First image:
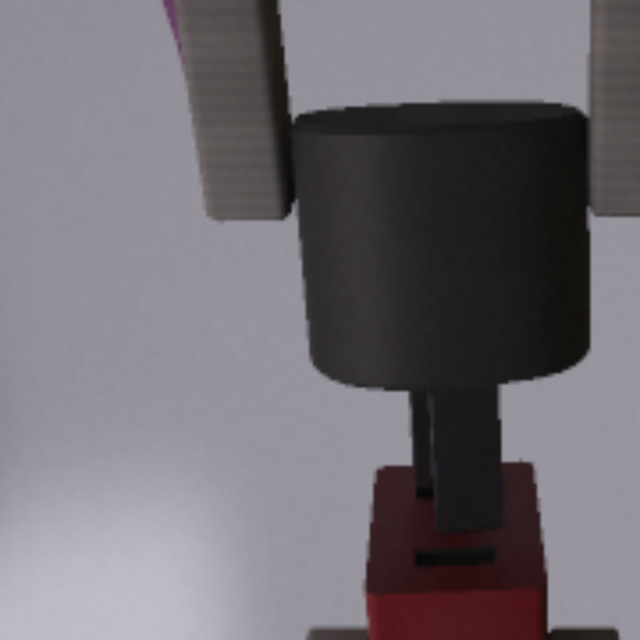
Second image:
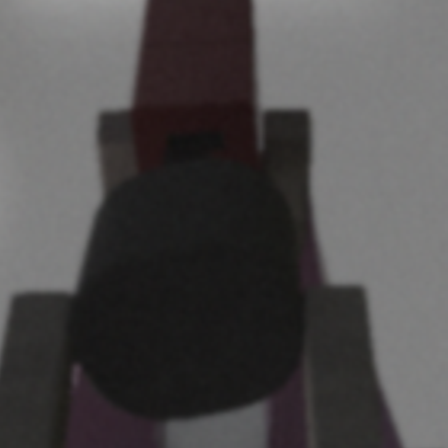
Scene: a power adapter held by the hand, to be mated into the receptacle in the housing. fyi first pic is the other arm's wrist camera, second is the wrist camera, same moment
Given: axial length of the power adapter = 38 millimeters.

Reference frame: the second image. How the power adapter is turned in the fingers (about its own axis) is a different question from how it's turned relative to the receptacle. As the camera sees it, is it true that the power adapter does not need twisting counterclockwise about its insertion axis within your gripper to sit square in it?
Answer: Yes
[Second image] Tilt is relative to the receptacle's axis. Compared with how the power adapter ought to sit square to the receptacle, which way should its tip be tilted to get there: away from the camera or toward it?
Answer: Toward it
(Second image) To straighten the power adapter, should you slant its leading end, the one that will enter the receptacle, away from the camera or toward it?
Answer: toward
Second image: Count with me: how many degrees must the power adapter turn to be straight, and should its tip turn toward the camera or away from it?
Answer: 8 degrees, toward the camera.
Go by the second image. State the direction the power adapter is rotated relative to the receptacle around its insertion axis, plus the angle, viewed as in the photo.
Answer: counterclockwise, 11°
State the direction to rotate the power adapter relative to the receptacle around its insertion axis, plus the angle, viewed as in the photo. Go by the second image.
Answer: clockwise, 11°
